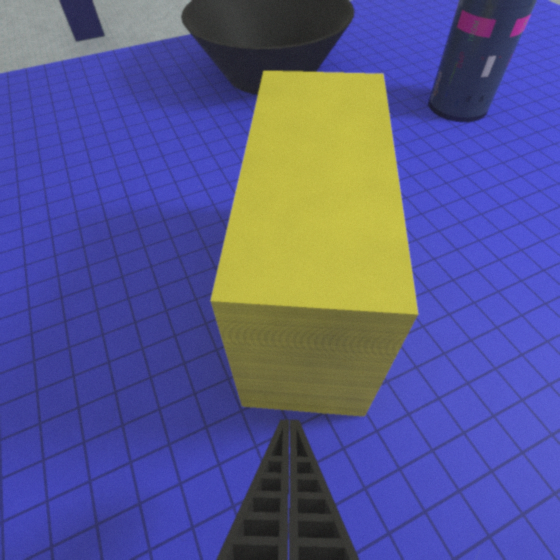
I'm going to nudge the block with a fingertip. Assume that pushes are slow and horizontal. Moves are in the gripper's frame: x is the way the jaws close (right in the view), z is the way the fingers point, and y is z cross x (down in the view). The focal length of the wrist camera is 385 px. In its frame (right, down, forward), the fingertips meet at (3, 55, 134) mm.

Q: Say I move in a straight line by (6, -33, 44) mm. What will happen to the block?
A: It slides along with almost no turn.

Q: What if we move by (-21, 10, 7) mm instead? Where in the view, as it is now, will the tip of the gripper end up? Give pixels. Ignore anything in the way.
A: (232, 448)

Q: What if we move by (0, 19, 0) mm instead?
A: (289, 482)

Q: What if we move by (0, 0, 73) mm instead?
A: (290, 344)
